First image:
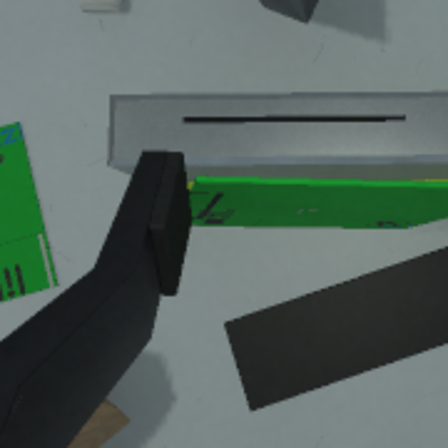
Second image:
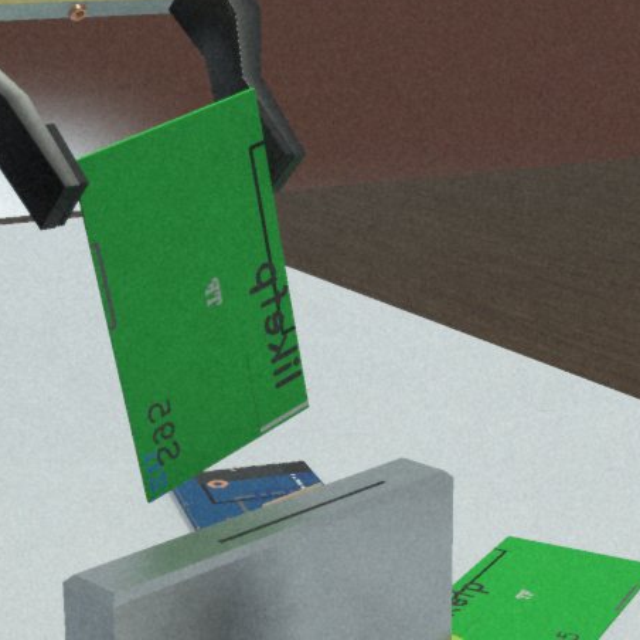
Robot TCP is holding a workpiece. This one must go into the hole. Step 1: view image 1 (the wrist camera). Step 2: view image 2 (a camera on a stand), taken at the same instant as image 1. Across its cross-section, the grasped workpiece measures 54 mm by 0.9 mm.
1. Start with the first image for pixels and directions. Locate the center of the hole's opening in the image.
[294, 119]

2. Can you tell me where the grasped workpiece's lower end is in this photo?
[292, 225]

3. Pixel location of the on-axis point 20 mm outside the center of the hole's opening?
[288, 105]

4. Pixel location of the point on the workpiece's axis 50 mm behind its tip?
[335, 206]

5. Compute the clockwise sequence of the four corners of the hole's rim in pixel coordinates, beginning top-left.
[186, 117], [402, 115], [402, 121], [185, 123]

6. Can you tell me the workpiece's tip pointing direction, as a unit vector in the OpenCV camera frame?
[-0.22, 0.20, 0.95]

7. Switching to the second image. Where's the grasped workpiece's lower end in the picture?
[231, 453]

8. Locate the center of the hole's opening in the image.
[306, 510]

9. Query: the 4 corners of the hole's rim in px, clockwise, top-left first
[220, 540], [380, 481], [384, 483], [224, 542]

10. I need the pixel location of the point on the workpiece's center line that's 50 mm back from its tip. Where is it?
[195, 269]

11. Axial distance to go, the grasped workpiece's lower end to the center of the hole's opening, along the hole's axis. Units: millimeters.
8.0 mm

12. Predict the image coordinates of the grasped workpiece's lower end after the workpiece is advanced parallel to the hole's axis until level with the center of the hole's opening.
[232, 483]

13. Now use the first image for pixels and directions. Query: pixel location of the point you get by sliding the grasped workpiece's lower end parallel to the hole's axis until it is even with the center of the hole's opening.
[294, 227]

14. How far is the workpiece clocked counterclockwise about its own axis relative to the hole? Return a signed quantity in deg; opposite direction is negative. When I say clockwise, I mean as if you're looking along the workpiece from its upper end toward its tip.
-0.5

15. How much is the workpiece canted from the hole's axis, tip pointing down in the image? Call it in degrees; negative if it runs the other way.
1.7

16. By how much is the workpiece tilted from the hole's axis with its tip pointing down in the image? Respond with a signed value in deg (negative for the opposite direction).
1.7

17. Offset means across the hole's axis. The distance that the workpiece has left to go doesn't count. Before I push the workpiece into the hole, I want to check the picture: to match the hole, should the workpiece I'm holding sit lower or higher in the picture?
higher

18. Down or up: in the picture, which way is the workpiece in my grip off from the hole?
down

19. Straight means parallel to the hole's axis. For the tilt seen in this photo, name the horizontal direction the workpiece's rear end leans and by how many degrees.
Right, 13.0°

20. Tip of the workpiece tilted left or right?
Left

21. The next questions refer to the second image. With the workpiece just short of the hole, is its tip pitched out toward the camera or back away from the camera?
Back away from the camera
